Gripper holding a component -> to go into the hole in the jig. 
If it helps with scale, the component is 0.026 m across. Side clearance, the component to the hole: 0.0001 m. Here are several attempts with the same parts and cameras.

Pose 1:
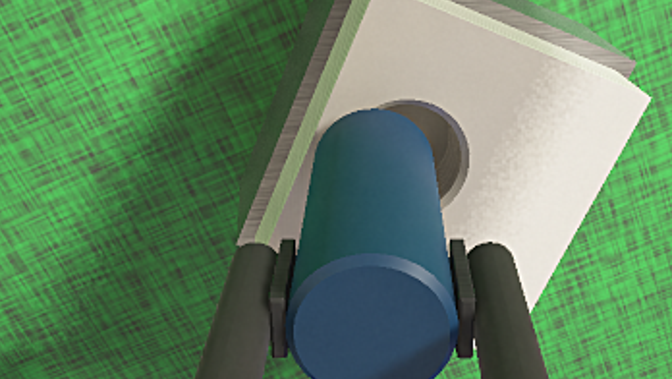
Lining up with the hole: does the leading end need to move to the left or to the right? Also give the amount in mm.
right, 6 mm
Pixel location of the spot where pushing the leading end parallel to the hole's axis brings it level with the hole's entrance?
[372, 161]

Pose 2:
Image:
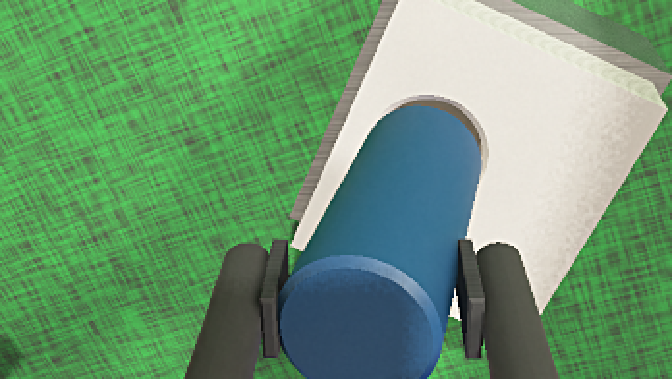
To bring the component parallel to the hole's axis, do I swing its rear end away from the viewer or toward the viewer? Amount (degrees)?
toward, 2°
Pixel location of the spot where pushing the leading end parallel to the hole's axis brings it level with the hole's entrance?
[427, 128]

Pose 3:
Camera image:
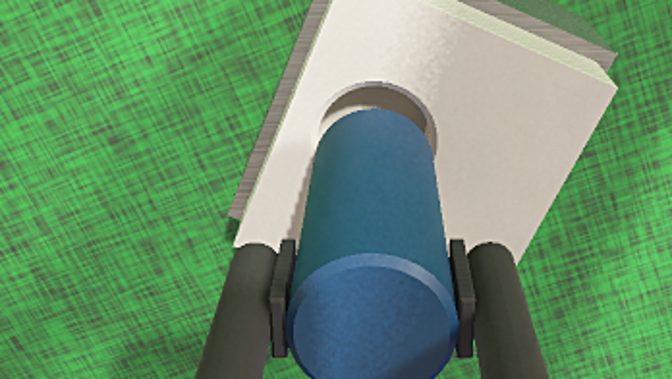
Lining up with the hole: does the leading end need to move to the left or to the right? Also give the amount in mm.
0 mm
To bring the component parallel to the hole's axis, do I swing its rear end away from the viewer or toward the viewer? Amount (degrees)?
0°
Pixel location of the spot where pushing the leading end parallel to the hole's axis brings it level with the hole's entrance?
[373, 142]

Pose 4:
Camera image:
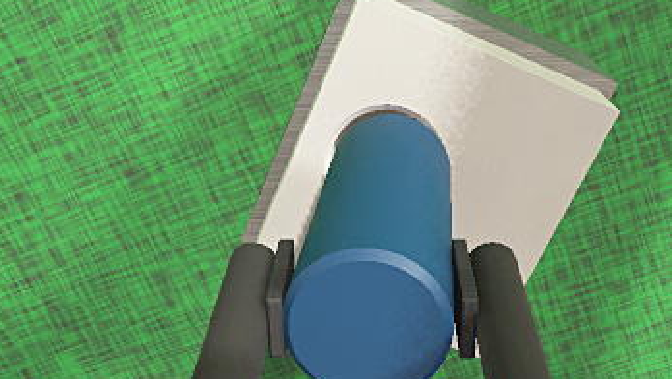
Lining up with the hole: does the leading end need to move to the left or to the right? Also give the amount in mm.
left, 1 mm
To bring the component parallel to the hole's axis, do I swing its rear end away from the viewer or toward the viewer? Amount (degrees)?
toward, 2°
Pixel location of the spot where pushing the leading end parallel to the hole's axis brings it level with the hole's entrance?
[390, 146]

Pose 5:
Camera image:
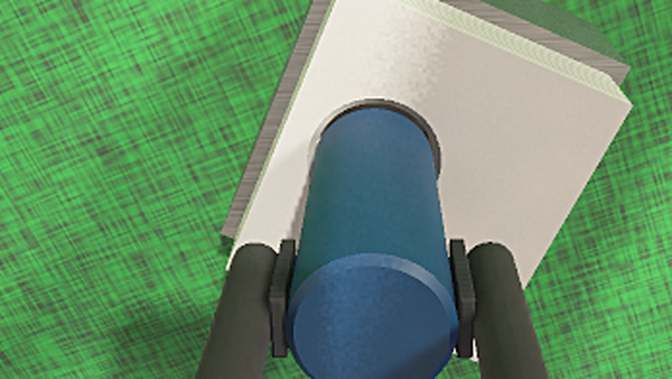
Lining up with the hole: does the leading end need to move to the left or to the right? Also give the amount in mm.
0 mm
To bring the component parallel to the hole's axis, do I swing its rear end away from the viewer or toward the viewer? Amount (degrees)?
away, 1°
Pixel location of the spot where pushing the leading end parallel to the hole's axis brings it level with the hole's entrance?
[373, 162]

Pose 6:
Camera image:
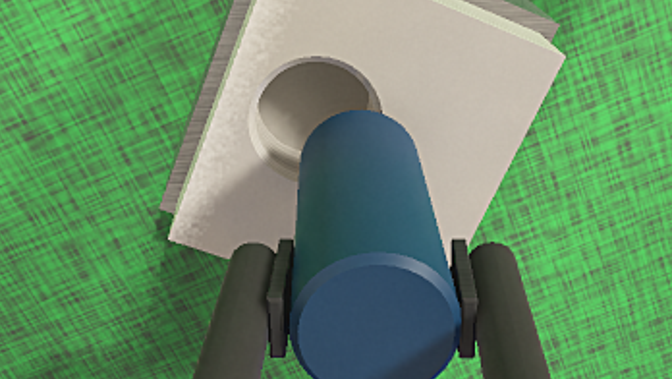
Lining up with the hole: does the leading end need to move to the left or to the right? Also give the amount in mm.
left, 8 mm
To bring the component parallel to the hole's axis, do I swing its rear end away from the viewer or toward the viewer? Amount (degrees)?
0°
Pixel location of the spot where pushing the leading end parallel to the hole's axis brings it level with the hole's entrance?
[357, 156]

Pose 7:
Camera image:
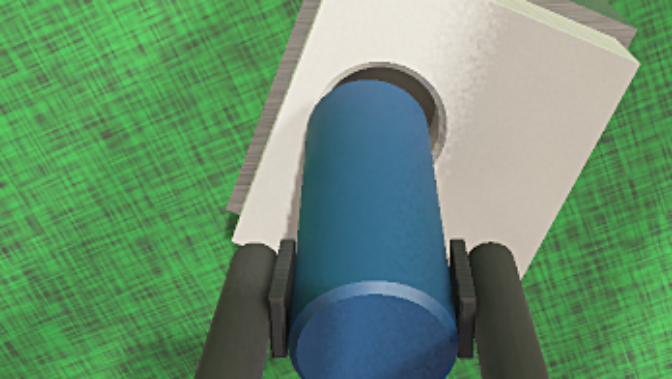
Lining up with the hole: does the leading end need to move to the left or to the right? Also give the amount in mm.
right, 3 mm
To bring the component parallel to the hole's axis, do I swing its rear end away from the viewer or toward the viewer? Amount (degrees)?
toward, 9°
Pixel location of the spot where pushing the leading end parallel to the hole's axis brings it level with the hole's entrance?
[367, 128]

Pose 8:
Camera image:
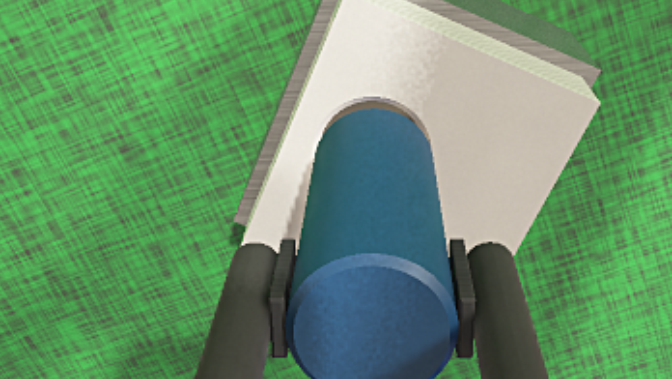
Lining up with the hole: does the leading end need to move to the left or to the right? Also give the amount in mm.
0 mm
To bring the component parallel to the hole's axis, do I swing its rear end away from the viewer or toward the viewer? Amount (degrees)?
0°
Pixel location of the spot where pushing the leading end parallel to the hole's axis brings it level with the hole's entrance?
[374, 126]
